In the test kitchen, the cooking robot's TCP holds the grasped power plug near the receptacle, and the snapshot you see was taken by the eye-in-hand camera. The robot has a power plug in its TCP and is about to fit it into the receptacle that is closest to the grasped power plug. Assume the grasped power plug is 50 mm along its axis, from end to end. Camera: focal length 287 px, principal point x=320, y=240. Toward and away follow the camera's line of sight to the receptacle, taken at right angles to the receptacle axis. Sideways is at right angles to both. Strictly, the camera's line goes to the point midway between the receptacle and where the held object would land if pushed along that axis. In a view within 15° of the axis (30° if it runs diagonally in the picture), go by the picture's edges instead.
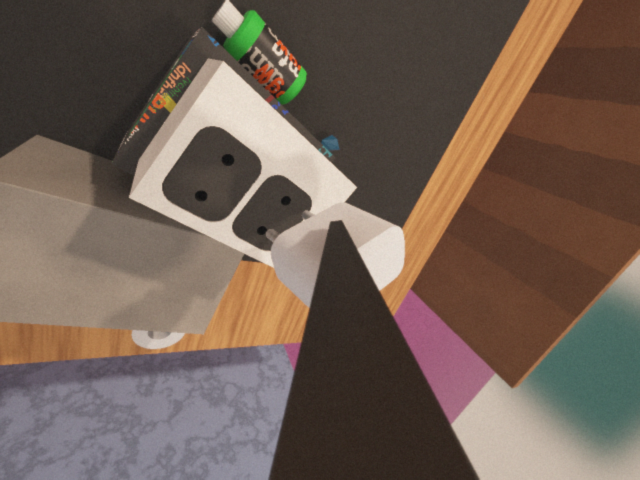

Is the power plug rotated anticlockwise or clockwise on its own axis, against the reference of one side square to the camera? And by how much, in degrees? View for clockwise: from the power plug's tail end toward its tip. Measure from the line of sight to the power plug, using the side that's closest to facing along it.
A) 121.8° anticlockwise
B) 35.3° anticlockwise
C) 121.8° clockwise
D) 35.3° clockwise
D
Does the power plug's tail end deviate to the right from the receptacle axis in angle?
yes
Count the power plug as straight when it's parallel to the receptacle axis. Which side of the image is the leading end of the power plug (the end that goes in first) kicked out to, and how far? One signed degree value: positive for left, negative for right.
13.7°
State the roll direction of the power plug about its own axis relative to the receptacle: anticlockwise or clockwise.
clockwise
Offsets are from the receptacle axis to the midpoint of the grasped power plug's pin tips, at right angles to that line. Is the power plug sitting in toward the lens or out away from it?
in
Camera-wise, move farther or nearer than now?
Farther
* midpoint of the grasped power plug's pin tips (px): x=287, y=223
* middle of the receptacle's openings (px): x=273, y=215
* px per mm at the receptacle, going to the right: 2.1
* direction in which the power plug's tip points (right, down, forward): [-0.61, -0.39, 0.69]
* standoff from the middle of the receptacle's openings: 14.7 mm
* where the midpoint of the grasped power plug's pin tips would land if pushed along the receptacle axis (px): x=278, y=209
